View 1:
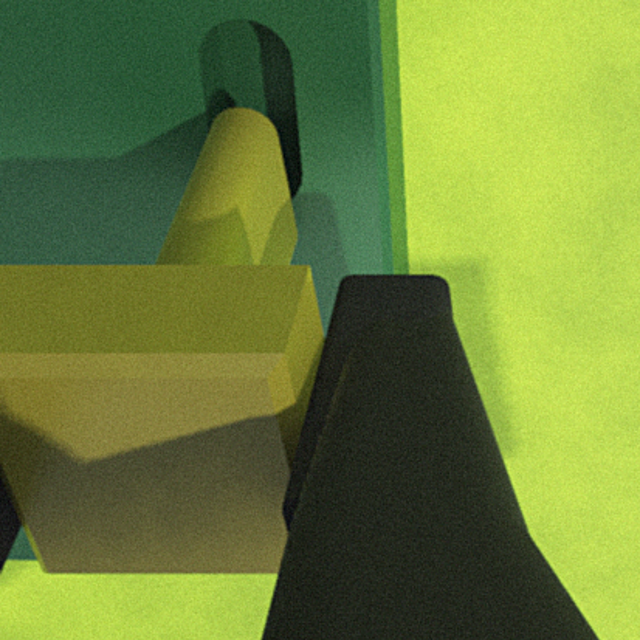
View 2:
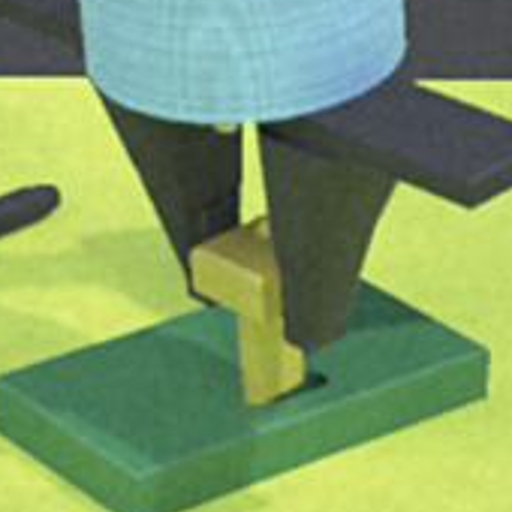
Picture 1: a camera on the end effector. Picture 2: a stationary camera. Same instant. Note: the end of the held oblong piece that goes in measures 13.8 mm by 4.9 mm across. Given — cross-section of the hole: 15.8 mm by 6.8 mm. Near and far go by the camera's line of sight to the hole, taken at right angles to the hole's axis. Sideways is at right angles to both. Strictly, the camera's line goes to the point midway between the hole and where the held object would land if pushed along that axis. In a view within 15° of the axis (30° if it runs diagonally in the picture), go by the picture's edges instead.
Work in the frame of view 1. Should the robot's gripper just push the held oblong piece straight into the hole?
Not yet. Swing the held oblong piece's rear end 7 degrees toward the camera, pivoting on its leading end. Roll it 3 degrees clockwise, as seen from its rear end. Move the held oblong piece 2.1 mm left and 4.7 mm toward the camera. Then push it straight in.
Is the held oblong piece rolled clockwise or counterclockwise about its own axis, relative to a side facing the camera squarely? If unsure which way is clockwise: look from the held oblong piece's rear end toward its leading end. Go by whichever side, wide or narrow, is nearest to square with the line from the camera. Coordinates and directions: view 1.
Counterclockwise
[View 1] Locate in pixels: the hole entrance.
[252, 118]
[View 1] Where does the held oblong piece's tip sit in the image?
[256, 184]
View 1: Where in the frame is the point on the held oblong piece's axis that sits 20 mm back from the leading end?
[195, 355]
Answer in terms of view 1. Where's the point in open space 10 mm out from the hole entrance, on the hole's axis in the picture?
[226, 179]
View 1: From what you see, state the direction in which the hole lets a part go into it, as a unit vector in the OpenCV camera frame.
[-0.04, -0.58, 0.82]
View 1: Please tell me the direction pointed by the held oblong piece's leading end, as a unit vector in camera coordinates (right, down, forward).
[0.00, -0.67, 0.74]
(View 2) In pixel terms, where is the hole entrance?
[294, 385]
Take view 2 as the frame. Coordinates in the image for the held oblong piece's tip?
[273, 388]
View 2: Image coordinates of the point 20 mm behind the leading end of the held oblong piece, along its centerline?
[266, 298]
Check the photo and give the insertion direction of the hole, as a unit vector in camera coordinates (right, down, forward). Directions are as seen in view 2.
[-0.01, 0.92, 0.39]
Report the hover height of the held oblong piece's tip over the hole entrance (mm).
1.0
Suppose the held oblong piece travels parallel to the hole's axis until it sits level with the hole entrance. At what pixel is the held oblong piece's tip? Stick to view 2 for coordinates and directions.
[273, 392]
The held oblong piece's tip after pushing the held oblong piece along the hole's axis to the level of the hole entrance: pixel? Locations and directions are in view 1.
[258, 178]
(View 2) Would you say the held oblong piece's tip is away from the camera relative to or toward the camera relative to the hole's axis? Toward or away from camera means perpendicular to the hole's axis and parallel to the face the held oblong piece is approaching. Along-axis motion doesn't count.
Toward
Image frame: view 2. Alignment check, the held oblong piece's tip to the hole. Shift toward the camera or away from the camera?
Away
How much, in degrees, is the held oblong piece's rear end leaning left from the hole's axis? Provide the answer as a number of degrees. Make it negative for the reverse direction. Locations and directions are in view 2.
7
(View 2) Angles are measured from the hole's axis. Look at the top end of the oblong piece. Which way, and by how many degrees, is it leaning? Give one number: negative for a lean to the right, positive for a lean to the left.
+7°
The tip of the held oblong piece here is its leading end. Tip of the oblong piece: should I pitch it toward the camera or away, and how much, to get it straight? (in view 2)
Toward, 3°
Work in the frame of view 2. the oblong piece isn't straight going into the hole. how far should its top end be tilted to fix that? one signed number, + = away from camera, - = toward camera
+3°
